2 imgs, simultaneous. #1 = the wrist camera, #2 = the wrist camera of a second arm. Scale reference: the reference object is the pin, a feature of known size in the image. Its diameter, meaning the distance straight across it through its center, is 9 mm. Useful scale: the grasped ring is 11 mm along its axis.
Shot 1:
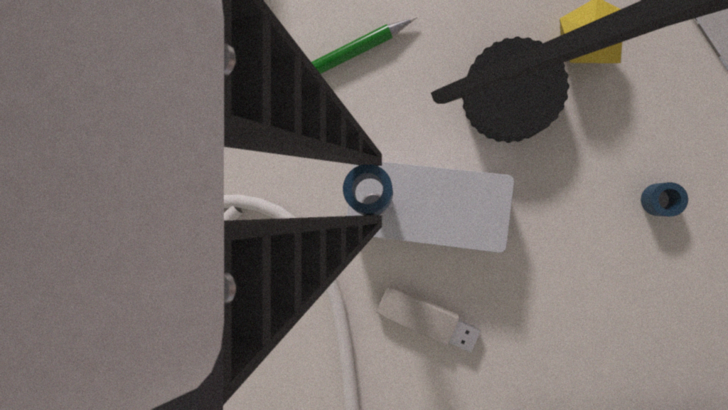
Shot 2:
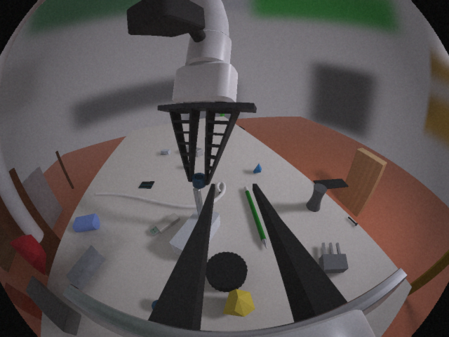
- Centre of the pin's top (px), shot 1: (373, 205)
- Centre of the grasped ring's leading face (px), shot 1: (369, 192)
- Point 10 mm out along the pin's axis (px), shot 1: (370, 206)
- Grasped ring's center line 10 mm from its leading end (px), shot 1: (367, 188)
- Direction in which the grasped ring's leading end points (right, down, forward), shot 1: [0.08, 0.11, 0.99]
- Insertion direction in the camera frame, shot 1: [0.12, 0.00, 0.99]
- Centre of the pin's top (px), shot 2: (196, 188)
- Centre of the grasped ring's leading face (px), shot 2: (199, 184)
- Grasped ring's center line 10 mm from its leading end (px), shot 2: (199, 177)
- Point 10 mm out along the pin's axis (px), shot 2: (195, 181)
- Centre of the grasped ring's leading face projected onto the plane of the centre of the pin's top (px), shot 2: (200, 189)
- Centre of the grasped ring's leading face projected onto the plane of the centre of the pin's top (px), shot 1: (372, 193)

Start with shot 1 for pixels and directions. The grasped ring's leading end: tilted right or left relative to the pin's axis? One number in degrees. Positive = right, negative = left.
-2

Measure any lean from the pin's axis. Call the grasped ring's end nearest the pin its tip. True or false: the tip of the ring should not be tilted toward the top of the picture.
False

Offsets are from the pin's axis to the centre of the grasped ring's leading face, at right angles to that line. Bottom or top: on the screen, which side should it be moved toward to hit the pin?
bottom
